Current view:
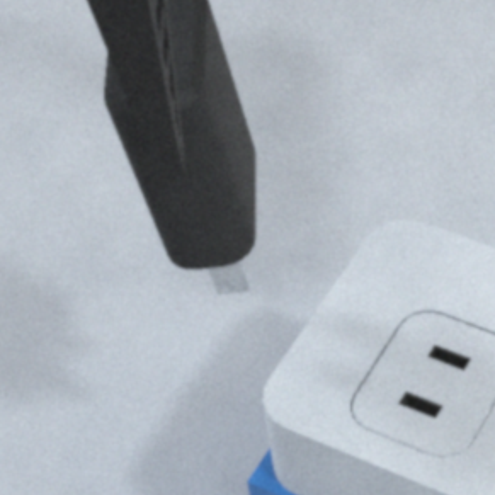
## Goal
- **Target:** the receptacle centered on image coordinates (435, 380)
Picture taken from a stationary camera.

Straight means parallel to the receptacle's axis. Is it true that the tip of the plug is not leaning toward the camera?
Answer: Yes
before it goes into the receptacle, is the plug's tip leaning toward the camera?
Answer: no
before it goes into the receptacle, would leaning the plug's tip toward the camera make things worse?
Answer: no
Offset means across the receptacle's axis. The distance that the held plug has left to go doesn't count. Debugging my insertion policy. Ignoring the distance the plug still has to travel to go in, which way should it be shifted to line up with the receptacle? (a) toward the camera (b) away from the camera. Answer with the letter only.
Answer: a
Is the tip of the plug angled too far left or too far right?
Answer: Too far right
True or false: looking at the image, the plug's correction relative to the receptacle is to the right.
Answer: True
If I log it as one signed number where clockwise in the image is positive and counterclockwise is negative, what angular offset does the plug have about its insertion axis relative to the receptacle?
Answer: -30°
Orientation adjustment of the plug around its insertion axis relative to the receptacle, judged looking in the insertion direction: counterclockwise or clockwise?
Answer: clockwise
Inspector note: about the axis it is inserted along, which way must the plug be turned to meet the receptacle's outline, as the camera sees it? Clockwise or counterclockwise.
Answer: clockwise
